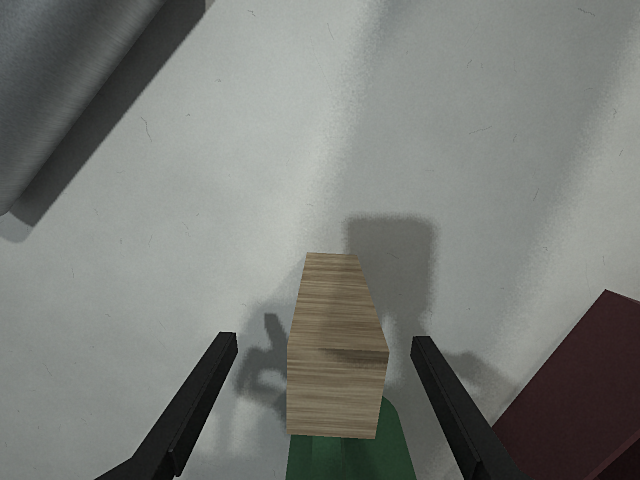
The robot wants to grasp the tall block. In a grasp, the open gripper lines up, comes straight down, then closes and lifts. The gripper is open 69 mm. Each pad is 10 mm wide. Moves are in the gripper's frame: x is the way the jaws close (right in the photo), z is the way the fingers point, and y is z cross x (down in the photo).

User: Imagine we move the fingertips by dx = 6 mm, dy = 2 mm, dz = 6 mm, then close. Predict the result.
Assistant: It's held firmly, and lifts cleanly.

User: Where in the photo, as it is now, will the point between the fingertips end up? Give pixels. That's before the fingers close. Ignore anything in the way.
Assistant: (338, 336)
